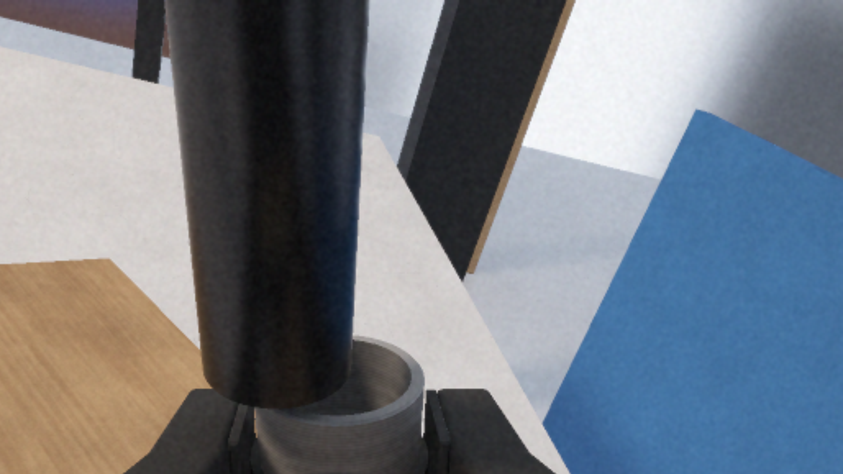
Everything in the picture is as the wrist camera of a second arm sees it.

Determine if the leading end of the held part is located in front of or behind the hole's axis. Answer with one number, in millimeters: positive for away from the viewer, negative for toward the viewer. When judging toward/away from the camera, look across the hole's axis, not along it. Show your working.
Tip at (277, 363), hole at (338, 374)
Gap along the axis ≈ 4.0 mm
Pushed straight in, it lands at (278, 386)
Its miss has a component of 10.0 px toward the viewer
Scale that way ≈ 3.48 px/mm
Offset = 10.0 / 3.48 = 2.9 mm
Answer: -2.9
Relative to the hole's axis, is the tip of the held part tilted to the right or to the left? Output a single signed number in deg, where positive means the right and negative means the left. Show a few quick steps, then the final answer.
Tip at (277, 363)
30 mm back along its center line: (272, 157)
If it were straight, that would be at (263, 151)
The difference has a component of 9.1 px to the right
At about 8.24 px/mm, that's 9.1 / 8.24 = 1.1 mm
Its back end leans asin(1.1 / 30) = 2° that way, so its tip points to the left
Answer: -2
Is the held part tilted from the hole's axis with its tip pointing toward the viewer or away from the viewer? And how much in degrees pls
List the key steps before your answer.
If it were straight, the held part would be seen about 60° from end-on
It's seen about 56° from end-on
Its back end leans 60 - 56 = 4° toward the viewer, so its tip points away from the viewer
Answer: Away, 4 degrees
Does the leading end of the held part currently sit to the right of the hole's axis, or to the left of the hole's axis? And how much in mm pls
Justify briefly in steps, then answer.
Tip at (277, 363), hole at (338, 374)
Gap along the axis ≈ 4.0 mm
Pushed straight in, it lands at (278, 386)
Its miss has a component of 60.0 px to the left
Scale that way ≈ 6.62 px/mm
Offset = 60.0 / 6.62 = 9.1 mm
Answer: Left, 9.1 mm
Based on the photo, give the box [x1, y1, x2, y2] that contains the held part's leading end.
[202, 324, 350, 408]
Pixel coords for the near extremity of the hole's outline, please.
(342, 415)
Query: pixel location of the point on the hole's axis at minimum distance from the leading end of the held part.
(338, 351)
